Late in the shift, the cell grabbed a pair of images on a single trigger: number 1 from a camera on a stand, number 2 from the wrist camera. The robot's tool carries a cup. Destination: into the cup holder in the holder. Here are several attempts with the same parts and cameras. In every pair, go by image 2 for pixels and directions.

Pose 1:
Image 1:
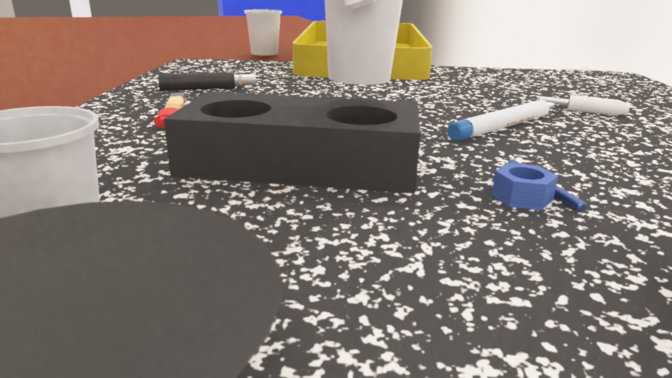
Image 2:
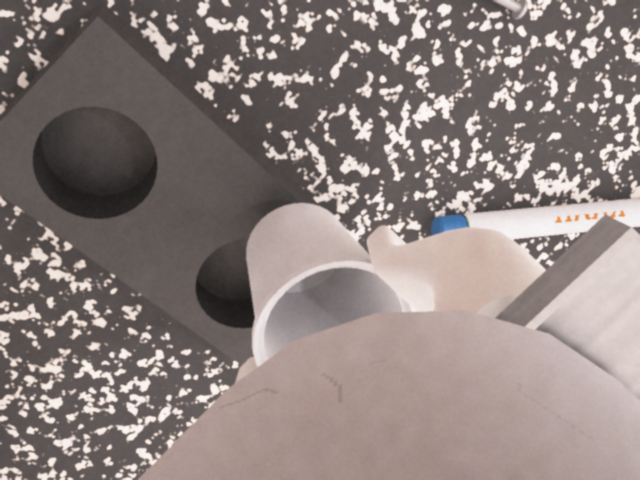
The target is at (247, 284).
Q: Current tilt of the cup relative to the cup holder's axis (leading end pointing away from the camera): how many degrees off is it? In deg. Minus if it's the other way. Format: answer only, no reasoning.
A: -1
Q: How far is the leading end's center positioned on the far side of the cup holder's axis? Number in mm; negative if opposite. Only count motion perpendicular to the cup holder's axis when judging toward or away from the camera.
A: -11
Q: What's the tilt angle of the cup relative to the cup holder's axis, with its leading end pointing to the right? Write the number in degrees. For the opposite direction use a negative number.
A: -1
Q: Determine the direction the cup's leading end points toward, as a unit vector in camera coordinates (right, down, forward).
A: [-0.25, -0.43, 0.87]
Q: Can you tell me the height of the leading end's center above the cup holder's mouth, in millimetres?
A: 11 mm

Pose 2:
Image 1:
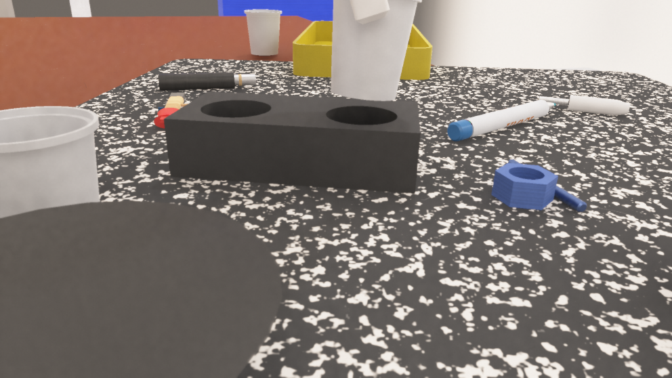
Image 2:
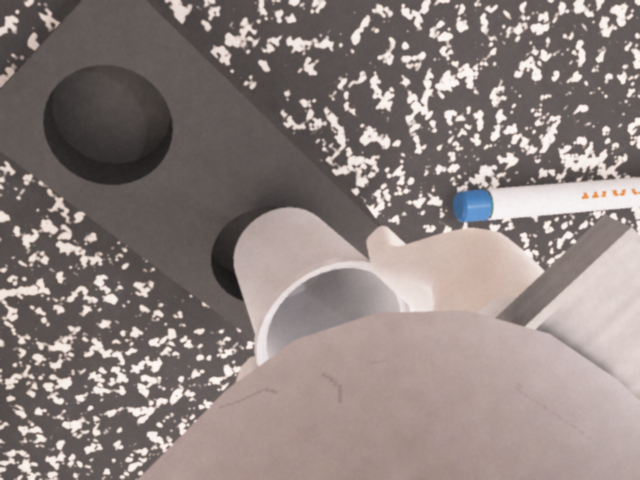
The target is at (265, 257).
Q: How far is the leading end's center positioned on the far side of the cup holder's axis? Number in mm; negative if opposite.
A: -3
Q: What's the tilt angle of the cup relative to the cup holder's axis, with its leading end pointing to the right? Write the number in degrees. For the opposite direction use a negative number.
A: -7
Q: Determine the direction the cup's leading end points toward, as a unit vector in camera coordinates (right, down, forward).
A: [-0.34, -0.41, 0.85]
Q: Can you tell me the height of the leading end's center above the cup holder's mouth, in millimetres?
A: 7 mm

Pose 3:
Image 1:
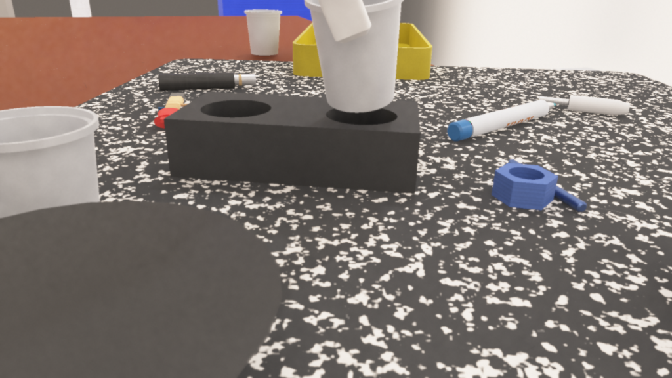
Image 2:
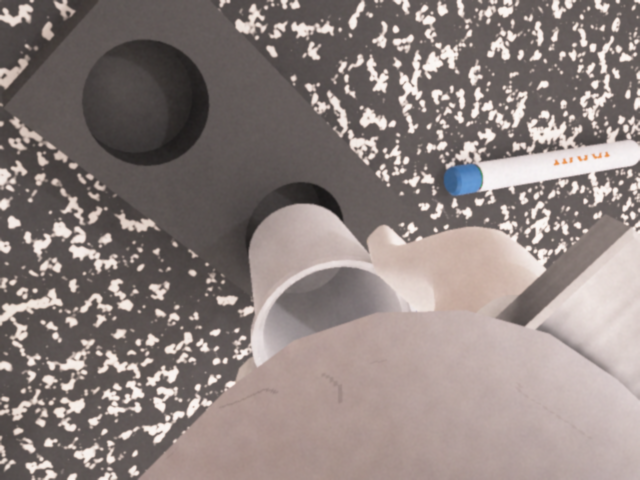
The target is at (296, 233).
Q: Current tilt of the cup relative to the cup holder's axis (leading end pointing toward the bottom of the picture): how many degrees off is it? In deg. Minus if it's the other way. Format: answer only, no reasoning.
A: -6
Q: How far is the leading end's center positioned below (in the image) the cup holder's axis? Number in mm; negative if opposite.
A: +2
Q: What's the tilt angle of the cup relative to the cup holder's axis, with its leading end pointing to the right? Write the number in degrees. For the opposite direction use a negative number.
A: +12
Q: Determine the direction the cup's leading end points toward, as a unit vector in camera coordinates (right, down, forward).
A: [-0.22, -0.42, 0.88]
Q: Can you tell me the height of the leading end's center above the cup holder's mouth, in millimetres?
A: 8 mm
